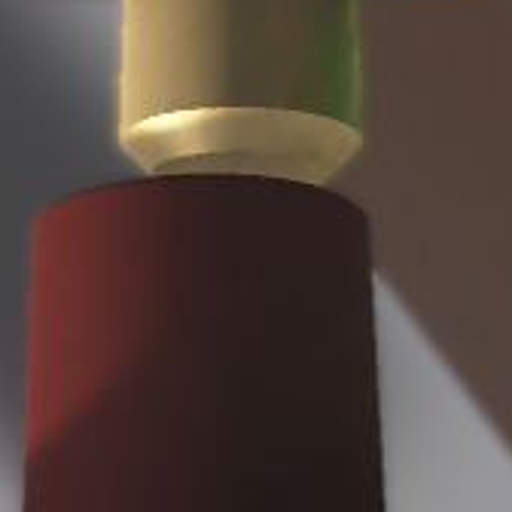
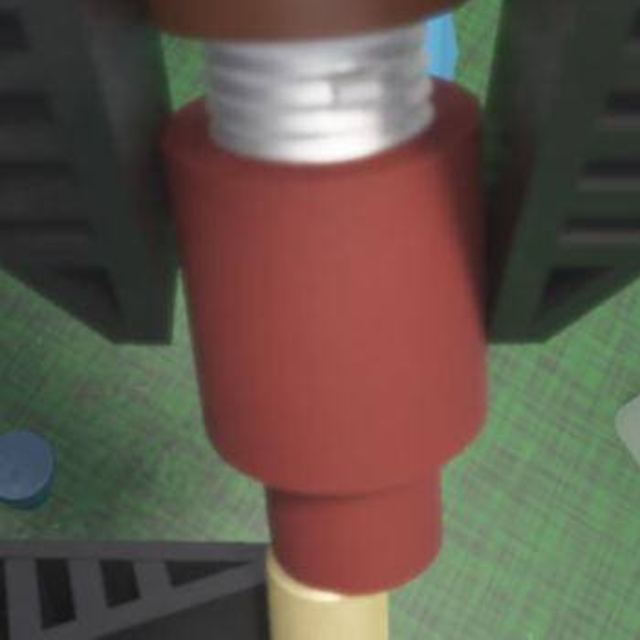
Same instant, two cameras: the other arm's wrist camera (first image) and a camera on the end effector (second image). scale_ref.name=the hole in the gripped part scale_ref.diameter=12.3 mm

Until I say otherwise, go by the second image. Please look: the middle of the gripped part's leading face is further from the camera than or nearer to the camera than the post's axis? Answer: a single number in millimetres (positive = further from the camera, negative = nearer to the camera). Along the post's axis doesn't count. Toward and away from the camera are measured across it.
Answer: -1.0

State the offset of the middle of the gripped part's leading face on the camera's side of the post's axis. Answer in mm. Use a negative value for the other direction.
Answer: 1.0

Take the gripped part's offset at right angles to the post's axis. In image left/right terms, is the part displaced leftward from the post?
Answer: No

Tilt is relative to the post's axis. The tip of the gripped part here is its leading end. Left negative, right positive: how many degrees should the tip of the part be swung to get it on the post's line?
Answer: -3°

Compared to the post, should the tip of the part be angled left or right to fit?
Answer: Left.
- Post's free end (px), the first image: [240, 175]
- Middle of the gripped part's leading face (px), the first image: [201, 224]
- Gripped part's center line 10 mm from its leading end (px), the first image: [204, 448]
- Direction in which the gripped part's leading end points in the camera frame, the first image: [-0.02, -0.87, 0.50]
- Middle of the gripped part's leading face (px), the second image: [357, 534]
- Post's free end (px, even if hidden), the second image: [326, 542]
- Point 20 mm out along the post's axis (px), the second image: [321, 360]
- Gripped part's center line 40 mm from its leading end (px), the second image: [321, 128]
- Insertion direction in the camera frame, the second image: [0.02, 0.91, 0.42]
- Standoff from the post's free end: 1.7 mm
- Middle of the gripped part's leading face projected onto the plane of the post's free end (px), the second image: [357, 549]
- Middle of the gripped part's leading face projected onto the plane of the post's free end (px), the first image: [202, 188]
